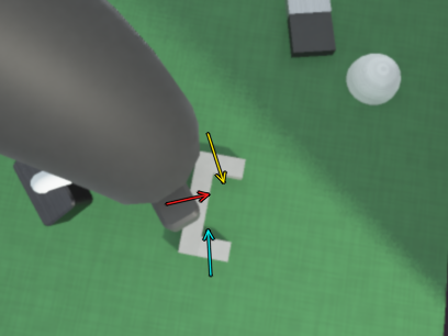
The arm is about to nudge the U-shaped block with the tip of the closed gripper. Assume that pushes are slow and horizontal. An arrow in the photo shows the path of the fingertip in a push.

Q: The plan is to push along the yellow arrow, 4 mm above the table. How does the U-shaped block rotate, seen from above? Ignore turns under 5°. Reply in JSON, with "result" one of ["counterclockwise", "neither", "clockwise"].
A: {"result": "clockwise"}
